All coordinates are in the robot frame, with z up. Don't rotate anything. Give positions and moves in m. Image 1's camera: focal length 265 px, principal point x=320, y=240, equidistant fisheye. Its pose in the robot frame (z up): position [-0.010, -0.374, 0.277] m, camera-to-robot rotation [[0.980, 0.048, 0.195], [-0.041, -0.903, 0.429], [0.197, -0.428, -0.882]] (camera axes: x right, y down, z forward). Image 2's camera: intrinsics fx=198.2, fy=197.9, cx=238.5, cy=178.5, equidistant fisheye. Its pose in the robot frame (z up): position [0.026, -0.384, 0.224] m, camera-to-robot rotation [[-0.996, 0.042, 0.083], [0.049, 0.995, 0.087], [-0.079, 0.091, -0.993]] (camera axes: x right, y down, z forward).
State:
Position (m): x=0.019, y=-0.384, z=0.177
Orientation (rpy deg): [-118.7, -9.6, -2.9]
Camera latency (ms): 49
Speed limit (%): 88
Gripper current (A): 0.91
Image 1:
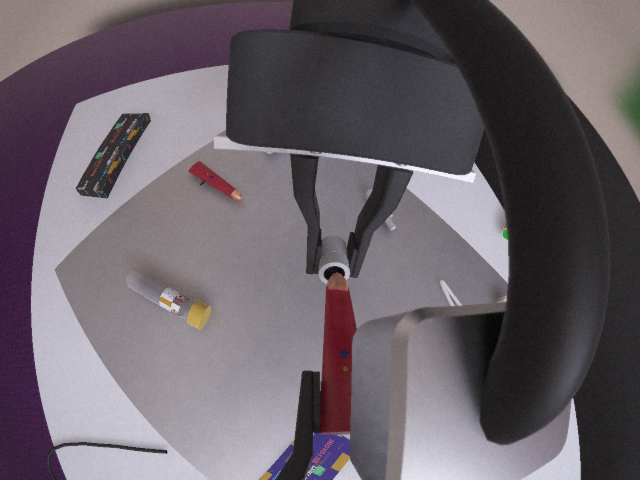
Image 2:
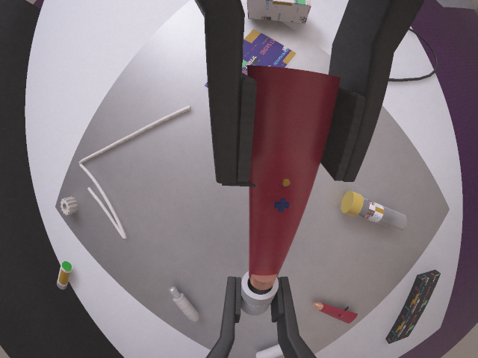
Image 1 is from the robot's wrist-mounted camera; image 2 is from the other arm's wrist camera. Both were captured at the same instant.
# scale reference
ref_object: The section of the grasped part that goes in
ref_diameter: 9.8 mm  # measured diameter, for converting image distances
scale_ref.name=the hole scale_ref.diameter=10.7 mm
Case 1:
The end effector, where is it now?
x=0.019, y=-0.384, z=0.177

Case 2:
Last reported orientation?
[-118.7, -9.6, -2.9]
